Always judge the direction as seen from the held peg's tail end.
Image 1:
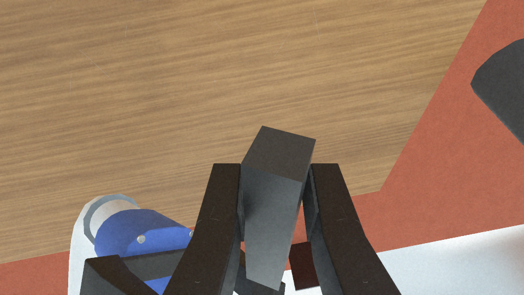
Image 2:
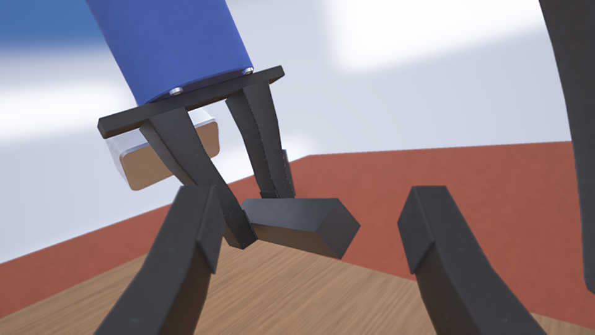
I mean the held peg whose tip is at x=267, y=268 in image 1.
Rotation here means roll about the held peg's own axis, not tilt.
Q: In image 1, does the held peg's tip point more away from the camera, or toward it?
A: Away

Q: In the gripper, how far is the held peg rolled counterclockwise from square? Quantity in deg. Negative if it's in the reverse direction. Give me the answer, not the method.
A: -20

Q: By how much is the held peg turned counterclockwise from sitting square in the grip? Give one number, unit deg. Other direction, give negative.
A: -20
